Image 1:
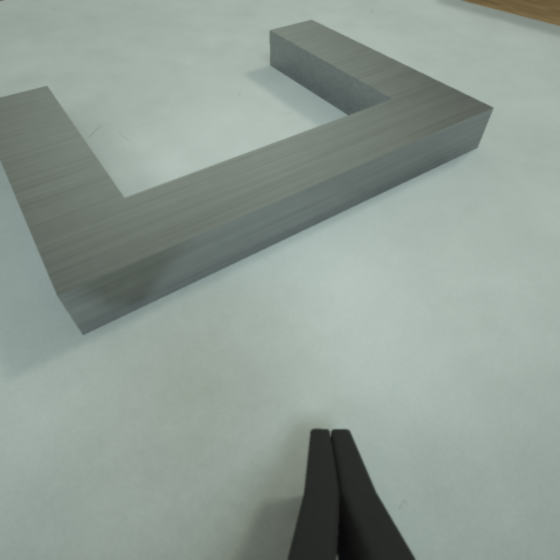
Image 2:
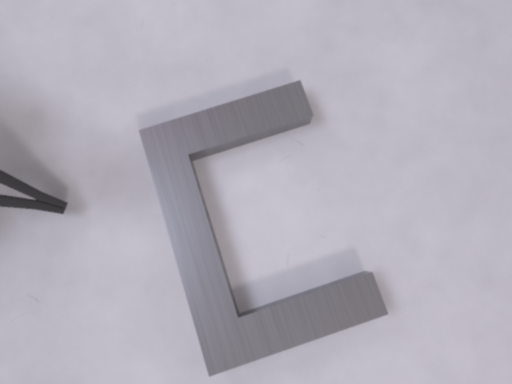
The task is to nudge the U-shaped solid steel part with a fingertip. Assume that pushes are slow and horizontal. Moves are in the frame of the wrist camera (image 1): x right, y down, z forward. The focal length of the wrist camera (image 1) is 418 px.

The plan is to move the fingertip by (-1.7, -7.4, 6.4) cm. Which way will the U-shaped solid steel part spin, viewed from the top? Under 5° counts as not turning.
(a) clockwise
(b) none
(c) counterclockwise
b

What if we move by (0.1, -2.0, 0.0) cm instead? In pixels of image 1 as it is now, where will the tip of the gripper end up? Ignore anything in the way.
(333, 369)
